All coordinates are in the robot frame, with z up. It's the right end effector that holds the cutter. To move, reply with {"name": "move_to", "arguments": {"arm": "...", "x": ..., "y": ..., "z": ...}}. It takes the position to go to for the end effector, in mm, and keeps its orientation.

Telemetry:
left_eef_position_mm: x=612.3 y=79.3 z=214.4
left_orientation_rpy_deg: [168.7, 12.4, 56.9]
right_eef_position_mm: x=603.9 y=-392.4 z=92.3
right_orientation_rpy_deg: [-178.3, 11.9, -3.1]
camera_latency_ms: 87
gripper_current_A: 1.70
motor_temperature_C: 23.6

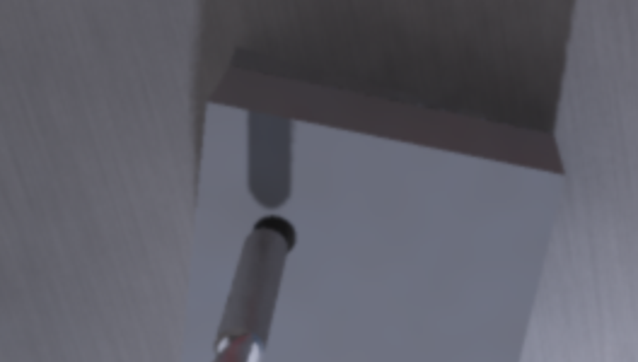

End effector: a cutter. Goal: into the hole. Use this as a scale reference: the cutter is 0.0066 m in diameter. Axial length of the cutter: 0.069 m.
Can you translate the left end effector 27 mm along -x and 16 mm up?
{"name": "move_to", "arguments": {"arm": "left", "x": 585.3, "y": 79.3, "z": 230.4}}
